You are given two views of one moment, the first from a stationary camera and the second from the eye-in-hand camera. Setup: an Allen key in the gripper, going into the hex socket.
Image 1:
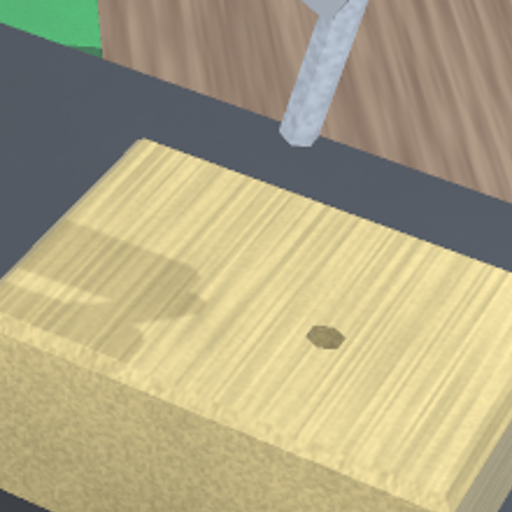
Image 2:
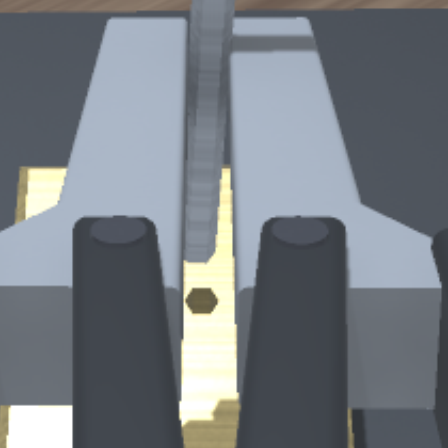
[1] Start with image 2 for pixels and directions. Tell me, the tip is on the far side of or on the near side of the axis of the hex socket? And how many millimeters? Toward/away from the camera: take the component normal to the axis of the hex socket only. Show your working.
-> Image 2: tip at x=196, y=252, hex socket at x=201, y=300
Image 1: tip at x=297, y=135, hex socket at x=325, y=337
Let g be the gap along the axis, d the offset away from image 2's camera, and s the offset to the right in image 2
s ≈ -0.6 mm
In image 2 it looks 5.9 mm out along the axis: 0.52 g + 0.86 d = 5.9
In image 1 it looks 21.9 mm out along the axis: 0.79 g - 0.17 d - 0.59 s = 21.9
Solving: g = 25.4 mm, d = -8.5 mm
Final answer: 8.5 mm to the near side
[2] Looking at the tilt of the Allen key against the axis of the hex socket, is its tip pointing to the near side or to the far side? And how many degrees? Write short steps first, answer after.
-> Tip at x=196, y=252
30 mm back along its center line: x=208, y=74
If it were straight, that would be at x=194, y=103
The difference has a component of 31.6 px to the far side
At about 7.03 px/mm, that's 31.6 / 7.03 = 4.5 mm
Its top leans asin(4.5 / 30) = 9° that way, so its tip points to the near side
Final answer: 9° to the near side
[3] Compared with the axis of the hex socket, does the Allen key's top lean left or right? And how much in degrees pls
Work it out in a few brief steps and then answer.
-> Tip at x=196, y=252
30 mm back along its center line: x=208, y=74
If it were straight, that would be at x=194, y=103
The difference has a component of 14.4 px right
At about 9.01 px/mm, that's 14.4 / 9.01 = 1.6 mm
Its top leans asin(1.6 / 30) = 3° that way, so its tip points left
Final answer: 3° right
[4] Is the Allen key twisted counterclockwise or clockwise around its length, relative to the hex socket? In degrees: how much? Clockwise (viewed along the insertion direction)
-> 0°
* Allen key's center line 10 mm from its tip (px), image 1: x=322, y=66
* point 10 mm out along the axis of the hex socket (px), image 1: x=339, y=272
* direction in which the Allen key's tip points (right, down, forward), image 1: [-0.16, 0.60, 0.79]
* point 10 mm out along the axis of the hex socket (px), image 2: x=201, y=262
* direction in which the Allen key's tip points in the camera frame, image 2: [-0.02, 0.76, 0.65]
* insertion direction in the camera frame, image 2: [0.04, 0.66, 0.75]
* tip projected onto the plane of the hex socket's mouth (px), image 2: x=198, y=354
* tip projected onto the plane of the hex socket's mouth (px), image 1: x=264, y=310
